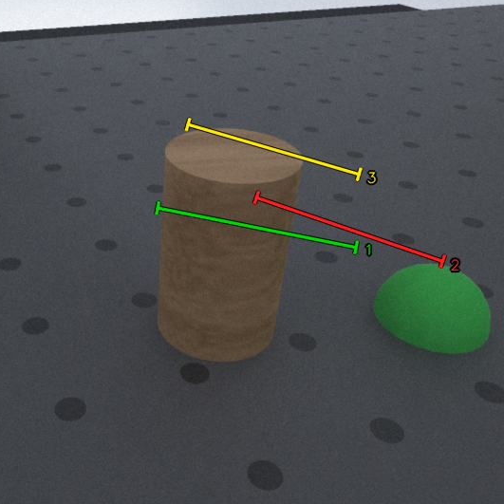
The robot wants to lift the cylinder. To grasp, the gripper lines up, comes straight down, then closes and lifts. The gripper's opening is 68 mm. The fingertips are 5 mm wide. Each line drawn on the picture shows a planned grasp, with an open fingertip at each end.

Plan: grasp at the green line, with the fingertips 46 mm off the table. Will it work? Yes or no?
Yes
